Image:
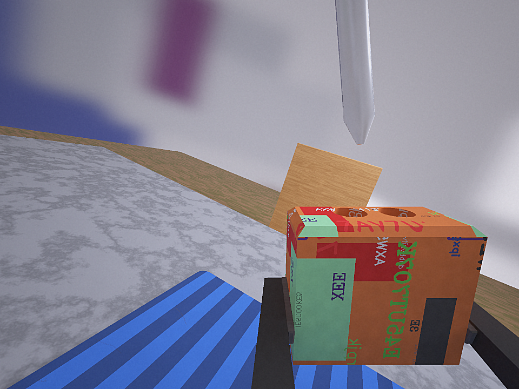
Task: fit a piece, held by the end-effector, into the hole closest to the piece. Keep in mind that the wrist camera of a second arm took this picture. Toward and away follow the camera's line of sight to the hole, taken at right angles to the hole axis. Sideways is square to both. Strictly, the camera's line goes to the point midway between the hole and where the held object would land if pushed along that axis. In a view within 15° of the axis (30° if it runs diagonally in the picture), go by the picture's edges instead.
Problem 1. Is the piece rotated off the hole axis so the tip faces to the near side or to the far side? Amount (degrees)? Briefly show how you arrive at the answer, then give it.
Tip at (360, 144)
30 mm back along its center line: (353, 43)
If it were straight, that would be at (370, 35)
The difference has a component of 3.9 px to the far side
At about 1.42 px/mm, that's 3.9 / 1.42 = 2.7 mm
Its tail end leans asin(2.7 / 30) = 5° that way, so its tip points to the near side
So: 5° to the near side

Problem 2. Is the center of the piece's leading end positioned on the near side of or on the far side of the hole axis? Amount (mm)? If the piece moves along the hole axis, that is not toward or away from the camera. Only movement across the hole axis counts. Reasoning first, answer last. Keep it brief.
Tip at (360, 144), hole at (349, 212)
Gap along the axis ≈ 22.2 mm
Pushed straight in, it lands at (354, 212)
Its miss has a component of 0.1 px to the near side
Scale that way ≈ 0.81 px/mm
Offset = 0.1 / 0.81 = 0.1 mm
So: 0.1 mm to the near side

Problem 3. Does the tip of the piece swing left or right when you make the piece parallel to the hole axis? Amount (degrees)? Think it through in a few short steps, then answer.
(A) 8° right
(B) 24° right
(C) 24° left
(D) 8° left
Tip at (360, 144)
30 mm back along its center line: (353, 43)
If it were straight, that would be at (370, 35)
The difference has a component of 16.5 px left
At about 3.79 px/mm, that's 16.5 / 3.79 = 4.4 mm
Its tail end leans asin(4.4 / 30) = 8° that way, so its tip points right
So: D

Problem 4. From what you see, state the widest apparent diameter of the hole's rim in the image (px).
35

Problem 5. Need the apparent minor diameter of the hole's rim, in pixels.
9

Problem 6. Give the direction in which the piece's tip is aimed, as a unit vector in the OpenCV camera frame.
[0.10, 0.99, 0.07]

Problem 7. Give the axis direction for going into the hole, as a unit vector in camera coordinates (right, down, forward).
[0.00, 0.98, 0.21]

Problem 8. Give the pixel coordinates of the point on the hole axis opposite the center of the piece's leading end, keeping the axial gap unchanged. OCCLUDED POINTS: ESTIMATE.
(355, 144)
